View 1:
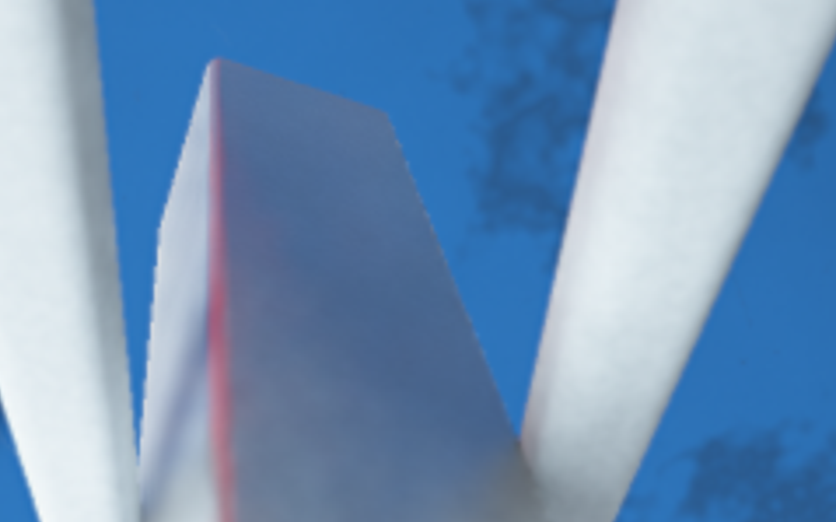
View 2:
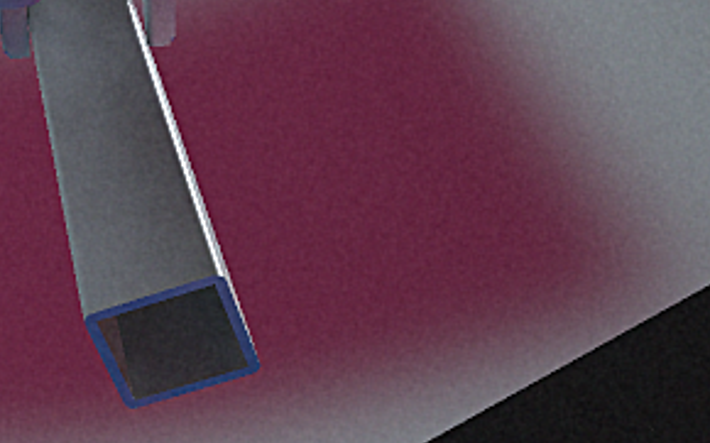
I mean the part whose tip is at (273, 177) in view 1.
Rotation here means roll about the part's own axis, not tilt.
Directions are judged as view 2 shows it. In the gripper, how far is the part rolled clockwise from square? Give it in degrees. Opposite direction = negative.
-17.7
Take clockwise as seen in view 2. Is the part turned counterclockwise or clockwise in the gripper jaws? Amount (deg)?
counterclockwise, 17.7 deg
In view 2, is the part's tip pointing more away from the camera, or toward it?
toward
